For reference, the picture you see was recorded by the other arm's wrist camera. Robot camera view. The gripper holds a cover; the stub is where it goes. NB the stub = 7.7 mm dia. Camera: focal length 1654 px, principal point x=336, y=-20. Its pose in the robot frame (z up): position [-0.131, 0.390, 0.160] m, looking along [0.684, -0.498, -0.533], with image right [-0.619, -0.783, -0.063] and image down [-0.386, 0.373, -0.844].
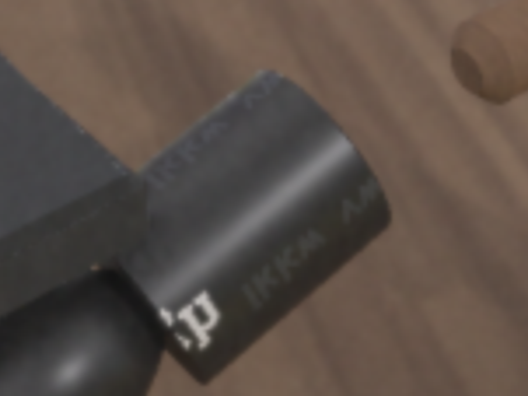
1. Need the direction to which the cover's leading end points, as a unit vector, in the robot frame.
[-0.03, -0.96, 0.29]

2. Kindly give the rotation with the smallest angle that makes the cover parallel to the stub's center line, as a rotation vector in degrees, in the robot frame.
[17, 0, 1]

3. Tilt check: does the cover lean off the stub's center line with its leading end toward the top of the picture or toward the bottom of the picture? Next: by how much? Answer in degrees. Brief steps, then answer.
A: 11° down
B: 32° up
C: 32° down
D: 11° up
Leading end at x=325, y=147
20 mm back along its center line: x=132, y=308
If it were straight, that would be at x=116, y=260
The difference has a component of 50.9 px toward the bottom of the picture
At about 13.18 px/mm, that's 50.9 / 13.18 = 3.9 mm
Its rear end leans asin(3.9 / 20) = 11° that way, so its leading end points toward the top of the picture
Answer: D

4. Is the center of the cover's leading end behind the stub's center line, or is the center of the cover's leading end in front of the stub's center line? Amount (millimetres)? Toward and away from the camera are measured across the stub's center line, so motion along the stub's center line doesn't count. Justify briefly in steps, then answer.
Leading end at x=325, y=147, stub at x=466, y=71
Gap along the axis ≈ 13.0 mm
Pushed straight on, it lands at x=445, y=82
Its miss has a component of 24.3 px away from the viewer
Scale that way ≈ 6.31 px/mm
Offset = 24.3 / 6.31 = 3.9 mm
Answer: 3.9 mm behind

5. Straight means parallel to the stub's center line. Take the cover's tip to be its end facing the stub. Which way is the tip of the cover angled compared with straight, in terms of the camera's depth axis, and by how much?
Toward the camera, 13°

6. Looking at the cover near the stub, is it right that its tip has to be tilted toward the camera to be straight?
No
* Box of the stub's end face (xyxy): [450, 49, 483, 93]
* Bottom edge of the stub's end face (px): x=478, y=92
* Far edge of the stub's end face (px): x=455, y=77
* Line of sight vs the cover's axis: 76°
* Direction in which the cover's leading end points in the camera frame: [0.75, -0.59, 0.30]
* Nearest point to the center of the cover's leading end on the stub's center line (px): x=345, y=137
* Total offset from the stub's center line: 3.9 mm
